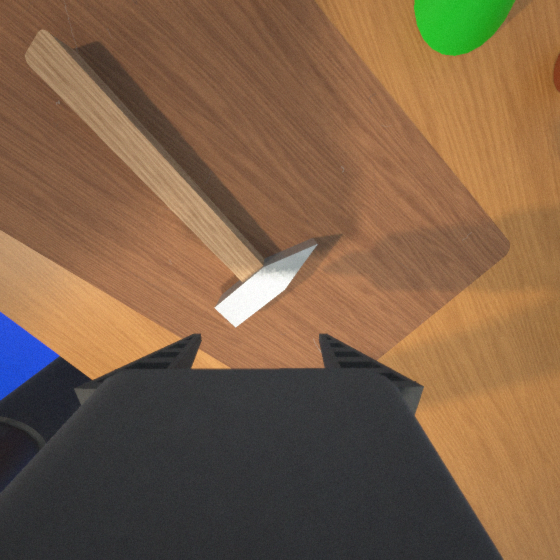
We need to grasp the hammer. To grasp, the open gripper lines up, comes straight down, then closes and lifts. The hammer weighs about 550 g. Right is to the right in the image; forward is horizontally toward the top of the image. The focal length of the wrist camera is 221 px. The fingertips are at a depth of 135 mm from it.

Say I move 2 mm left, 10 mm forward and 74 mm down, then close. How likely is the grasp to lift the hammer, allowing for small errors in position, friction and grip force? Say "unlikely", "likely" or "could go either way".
could go either way

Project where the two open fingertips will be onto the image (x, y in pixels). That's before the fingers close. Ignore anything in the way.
[223, 278] and [303, 278]

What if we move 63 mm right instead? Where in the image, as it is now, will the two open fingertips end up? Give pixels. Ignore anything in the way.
[304, 336] and [420, 335]

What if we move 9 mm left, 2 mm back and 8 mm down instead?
[192, 331] and [302, 331]

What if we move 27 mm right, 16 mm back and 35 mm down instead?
[253, 326] and [344, 326]
